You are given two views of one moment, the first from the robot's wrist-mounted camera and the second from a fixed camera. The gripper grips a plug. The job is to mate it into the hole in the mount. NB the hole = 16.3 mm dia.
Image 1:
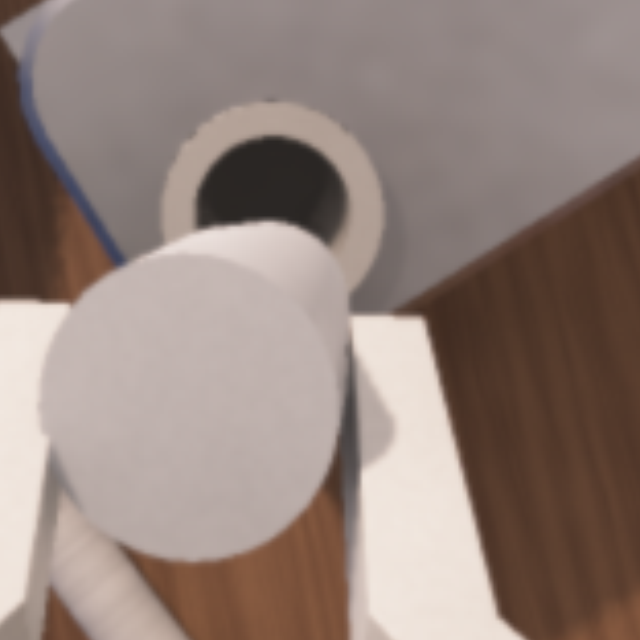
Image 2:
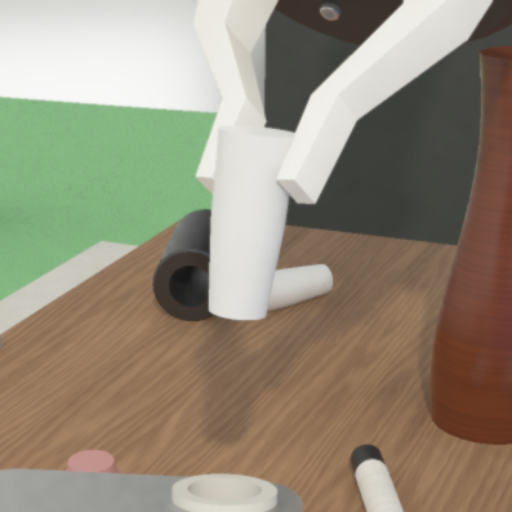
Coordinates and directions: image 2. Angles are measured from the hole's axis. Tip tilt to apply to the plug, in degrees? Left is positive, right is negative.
-5°
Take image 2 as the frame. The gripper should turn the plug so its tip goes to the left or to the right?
So the tip goes to the right.
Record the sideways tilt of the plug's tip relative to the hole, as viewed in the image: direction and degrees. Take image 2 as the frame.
Left, 5°
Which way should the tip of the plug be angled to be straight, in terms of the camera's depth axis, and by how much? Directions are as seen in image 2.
Toward the camera, 7°
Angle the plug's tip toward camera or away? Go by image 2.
toward
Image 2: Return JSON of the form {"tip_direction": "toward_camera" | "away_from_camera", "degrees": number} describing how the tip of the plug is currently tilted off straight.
{"tip_direction": "away_from_camera", "degrees": 7}
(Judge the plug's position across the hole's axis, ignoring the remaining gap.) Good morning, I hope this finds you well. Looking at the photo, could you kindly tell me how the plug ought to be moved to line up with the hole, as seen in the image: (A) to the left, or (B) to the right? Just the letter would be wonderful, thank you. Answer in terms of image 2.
A
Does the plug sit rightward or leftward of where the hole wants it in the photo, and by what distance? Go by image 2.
Rightward, 2.0 mm
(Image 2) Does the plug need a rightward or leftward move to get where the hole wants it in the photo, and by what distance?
Leftward, 2.0 mm
